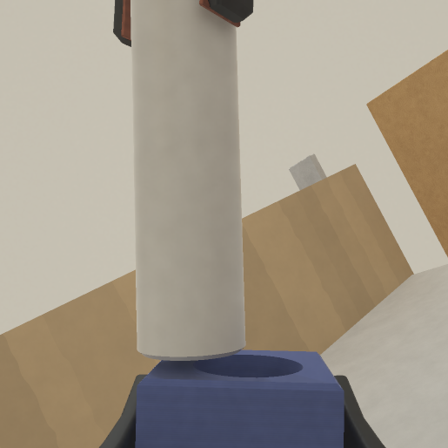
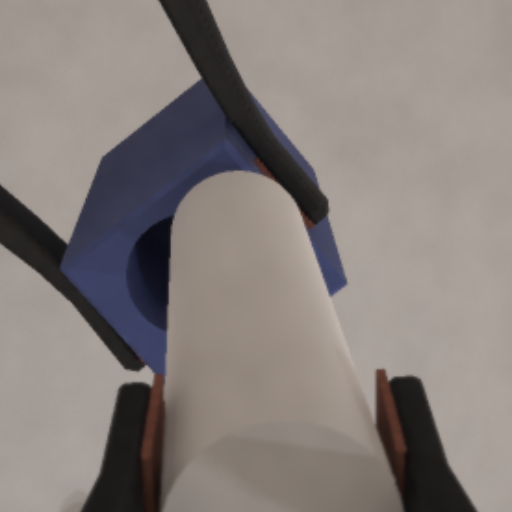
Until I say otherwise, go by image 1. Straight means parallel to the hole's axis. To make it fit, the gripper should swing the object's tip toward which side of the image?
Left
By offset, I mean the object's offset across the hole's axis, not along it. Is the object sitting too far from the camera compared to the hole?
No
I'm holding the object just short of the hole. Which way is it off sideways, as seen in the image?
Left.
